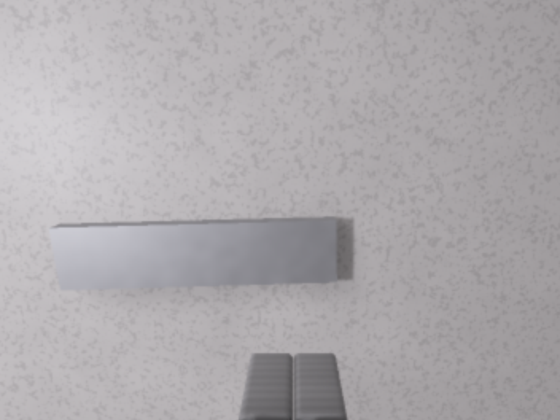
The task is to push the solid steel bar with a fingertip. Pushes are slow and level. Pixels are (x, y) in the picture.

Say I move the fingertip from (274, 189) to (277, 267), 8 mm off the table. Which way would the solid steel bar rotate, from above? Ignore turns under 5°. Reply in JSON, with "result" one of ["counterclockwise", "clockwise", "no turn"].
{"result": "clockwise"}

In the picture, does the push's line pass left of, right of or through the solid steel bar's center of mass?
Right of it

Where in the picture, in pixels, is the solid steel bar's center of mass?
(198, 253)
